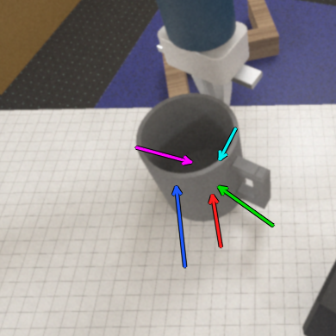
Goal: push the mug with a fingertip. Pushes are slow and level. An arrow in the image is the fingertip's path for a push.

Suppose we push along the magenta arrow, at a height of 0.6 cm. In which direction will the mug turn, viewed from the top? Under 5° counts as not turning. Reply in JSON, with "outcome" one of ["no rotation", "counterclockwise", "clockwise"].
{"outcome": "clockwise"}
